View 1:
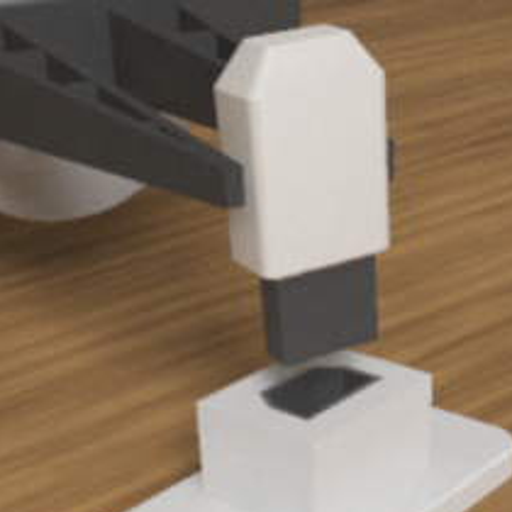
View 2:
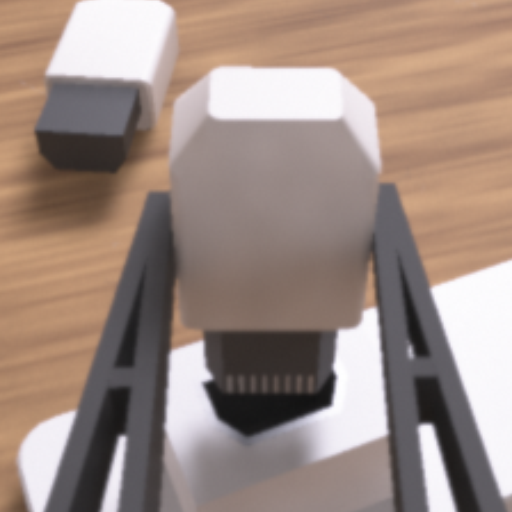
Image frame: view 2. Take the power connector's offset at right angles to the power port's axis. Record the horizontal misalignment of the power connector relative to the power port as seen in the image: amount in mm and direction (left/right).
0.6 mm left
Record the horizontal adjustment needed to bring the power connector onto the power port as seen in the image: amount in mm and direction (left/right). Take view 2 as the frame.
0.6 mm right
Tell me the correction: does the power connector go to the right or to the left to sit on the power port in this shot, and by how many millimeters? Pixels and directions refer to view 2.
To the right, 0.6 millimeters
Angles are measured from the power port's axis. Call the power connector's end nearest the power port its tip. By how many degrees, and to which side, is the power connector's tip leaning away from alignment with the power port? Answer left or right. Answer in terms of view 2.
2 degrees, left
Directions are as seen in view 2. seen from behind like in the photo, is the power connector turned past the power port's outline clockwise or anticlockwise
clockwise
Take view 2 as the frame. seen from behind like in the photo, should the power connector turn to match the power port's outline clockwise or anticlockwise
anticlockwise
